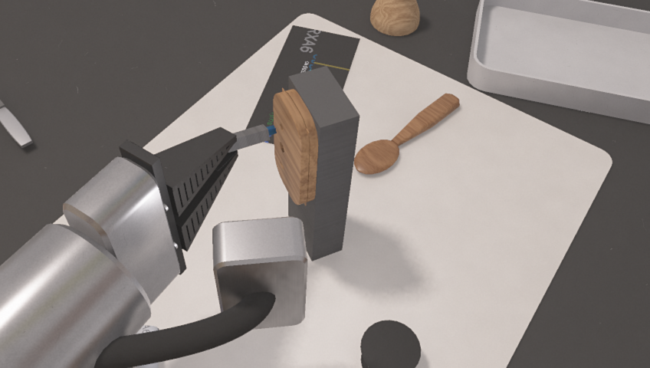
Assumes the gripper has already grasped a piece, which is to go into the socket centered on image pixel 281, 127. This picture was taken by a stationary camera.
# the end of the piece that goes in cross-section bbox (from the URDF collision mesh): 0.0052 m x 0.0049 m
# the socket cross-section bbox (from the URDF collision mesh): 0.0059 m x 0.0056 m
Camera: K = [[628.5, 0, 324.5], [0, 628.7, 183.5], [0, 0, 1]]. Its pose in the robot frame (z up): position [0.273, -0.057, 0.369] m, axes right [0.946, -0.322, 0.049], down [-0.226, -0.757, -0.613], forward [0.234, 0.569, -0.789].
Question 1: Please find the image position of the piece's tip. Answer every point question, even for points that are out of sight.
(275, 129)

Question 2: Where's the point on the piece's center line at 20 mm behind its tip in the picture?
(241, 139)

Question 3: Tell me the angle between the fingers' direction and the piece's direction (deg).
33°

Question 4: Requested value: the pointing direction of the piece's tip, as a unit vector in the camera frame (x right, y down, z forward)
[0.91, -0.30, 0.29]

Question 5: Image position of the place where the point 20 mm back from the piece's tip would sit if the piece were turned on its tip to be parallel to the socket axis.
(241, 139)

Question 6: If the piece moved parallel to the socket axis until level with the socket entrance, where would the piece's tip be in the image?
(279, 128)

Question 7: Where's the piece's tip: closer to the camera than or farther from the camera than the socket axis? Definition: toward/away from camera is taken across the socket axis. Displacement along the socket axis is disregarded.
farther

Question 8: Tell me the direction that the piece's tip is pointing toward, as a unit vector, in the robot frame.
[0.99, 0.11, 0.00]

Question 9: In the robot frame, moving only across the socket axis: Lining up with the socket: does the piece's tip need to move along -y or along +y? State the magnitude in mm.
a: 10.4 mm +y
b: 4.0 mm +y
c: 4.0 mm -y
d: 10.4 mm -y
c

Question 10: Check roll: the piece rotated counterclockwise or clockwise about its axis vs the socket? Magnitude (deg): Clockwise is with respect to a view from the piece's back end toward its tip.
Hard to tell from this view: somewhere between 5° counterclockwise and 56° counterclockwise. A closer look or another angle would help.

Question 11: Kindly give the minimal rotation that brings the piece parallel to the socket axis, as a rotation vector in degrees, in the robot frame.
[0, 0, 0]
